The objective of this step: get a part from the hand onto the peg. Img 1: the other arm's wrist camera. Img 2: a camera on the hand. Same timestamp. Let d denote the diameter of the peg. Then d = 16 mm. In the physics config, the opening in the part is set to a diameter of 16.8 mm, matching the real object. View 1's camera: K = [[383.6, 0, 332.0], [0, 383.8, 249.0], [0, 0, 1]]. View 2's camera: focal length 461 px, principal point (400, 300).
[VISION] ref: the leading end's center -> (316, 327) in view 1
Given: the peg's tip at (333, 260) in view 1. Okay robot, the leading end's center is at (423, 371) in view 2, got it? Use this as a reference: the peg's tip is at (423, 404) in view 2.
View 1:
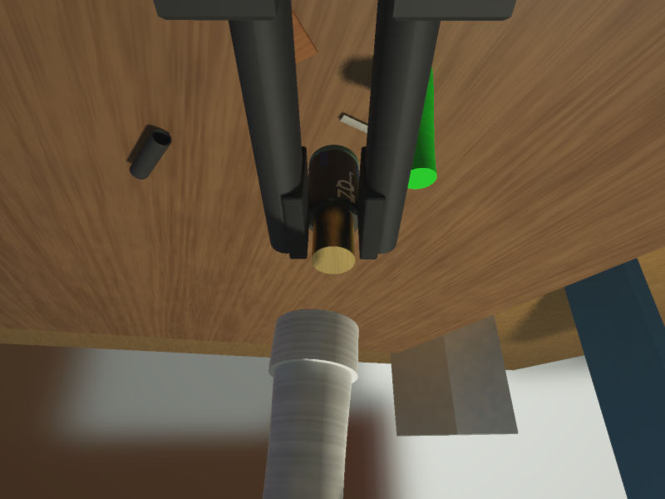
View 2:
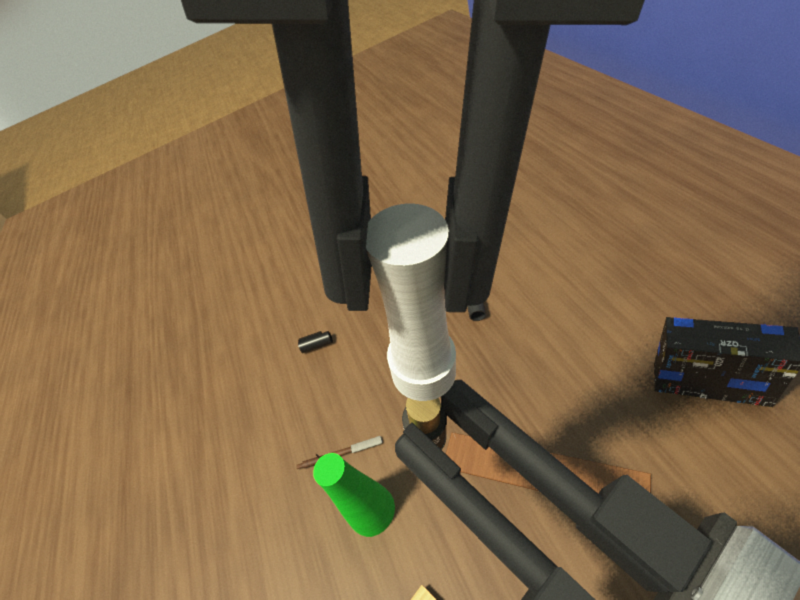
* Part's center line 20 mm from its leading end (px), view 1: (311, 389)
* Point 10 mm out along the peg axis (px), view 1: (333, 283)
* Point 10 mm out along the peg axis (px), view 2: (422, 397)
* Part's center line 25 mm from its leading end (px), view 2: (419, 340)
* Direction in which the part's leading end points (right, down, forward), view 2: [0.10, 0.59, 0.80]
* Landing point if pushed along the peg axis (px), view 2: (425, 391)
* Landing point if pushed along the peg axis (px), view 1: (319, 266)
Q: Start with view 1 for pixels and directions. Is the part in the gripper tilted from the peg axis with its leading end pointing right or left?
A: Right
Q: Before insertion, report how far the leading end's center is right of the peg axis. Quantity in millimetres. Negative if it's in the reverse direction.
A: -5.2
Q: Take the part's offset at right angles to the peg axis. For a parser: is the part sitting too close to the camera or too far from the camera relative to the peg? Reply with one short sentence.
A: It is too far from the camera.
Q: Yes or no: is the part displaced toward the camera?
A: No
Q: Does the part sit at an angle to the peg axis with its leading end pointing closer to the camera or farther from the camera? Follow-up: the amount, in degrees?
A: 5 deg closer
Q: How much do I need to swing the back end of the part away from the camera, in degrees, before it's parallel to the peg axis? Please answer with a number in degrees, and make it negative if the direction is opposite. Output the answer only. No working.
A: -5
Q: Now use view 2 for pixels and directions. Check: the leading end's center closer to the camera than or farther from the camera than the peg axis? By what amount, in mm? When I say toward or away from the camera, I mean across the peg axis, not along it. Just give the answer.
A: 6.2 mm farther
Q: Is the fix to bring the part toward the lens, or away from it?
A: Toward the lens, 6.2 mm.
